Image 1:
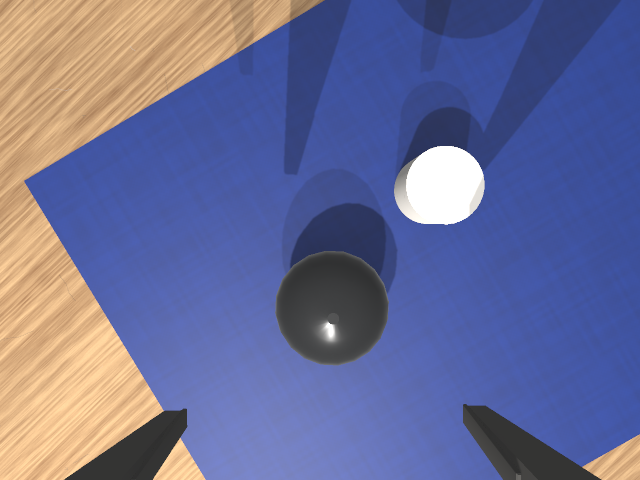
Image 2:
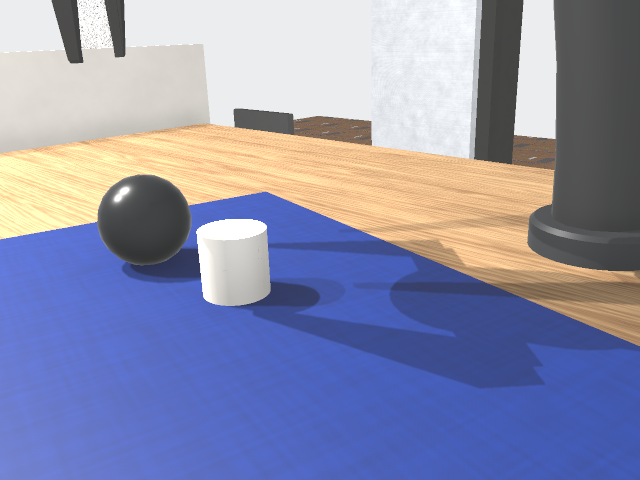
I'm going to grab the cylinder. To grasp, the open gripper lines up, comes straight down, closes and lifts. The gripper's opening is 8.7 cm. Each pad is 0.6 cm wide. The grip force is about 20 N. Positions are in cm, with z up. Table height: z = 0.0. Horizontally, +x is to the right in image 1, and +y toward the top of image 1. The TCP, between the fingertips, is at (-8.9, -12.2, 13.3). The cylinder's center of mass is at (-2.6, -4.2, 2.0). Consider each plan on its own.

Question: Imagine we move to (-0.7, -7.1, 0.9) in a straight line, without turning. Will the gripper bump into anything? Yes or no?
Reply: Yes

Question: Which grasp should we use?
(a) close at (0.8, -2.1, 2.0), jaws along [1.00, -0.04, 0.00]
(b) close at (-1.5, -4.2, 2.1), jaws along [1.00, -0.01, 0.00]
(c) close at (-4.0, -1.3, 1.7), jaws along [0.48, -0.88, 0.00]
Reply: (b)

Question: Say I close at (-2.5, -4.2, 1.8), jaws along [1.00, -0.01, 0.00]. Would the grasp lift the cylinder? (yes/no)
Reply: yes

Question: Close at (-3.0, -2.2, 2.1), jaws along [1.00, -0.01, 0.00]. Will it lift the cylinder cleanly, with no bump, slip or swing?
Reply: No.

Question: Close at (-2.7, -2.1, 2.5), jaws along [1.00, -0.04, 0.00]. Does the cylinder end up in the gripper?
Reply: No

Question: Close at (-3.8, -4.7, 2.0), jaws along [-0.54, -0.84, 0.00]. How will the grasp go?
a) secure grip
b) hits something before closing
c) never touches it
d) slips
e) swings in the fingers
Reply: b
